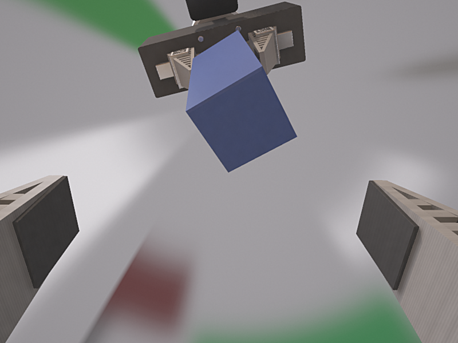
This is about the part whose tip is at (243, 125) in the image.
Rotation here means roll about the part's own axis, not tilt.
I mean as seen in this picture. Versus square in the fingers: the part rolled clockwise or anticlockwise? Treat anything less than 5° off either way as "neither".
Anticlockwise

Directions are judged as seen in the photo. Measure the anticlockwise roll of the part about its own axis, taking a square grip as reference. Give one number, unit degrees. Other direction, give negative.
17

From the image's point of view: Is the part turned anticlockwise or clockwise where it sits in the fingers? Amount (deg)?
17° anticlockwise
